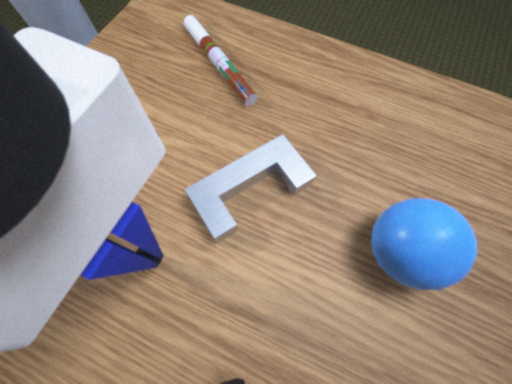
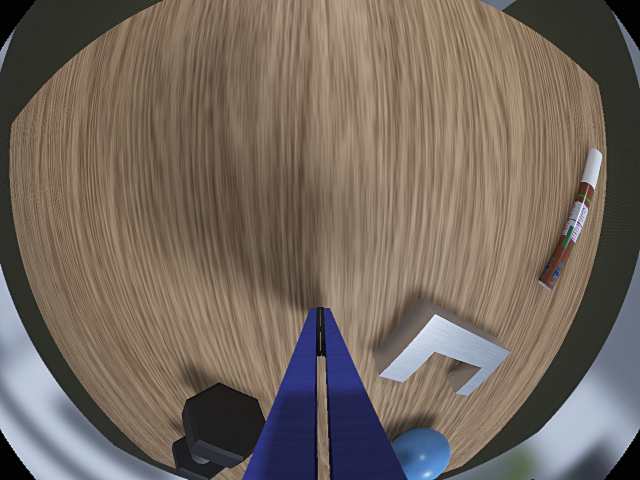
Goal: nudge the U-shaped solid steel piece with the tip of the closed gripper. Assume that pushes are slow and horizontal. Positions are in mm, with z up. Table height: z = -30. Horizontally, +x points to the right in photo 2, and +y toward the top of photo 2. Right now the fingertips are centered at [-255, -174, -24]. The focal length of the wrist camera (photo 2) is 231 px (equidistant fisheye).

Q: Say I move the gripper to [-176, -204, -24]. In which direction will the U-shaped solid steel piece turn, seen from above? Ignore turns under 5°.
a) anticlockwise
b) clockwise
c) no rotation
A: c

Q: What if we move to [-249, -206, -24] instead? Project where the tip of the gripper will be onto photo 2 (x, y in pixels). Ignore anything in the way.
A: [330, 355]
